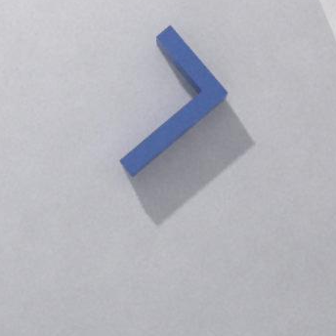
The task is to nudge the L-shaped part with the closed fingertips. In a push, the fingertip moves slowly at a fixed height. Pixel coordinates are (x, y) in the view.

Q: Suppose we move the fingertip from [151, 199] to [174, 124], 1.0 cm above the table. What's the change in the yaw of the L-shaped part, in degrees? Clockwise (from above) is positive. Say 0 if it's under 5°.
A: 13
